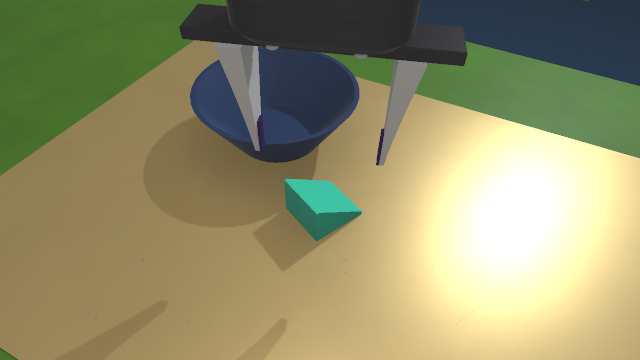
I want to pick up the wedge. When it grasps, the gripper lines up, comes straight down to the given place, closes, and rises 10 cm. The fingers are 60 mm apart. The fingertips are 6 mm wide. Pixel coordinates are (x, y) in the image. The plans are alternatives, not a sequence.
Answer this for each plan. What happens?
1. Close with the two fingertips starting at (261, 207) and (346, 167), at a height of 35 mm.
The fingers miss it, and close on air.
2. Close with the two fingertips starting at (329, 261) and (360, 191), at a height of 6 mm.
It slips out of the fingers as they lift.
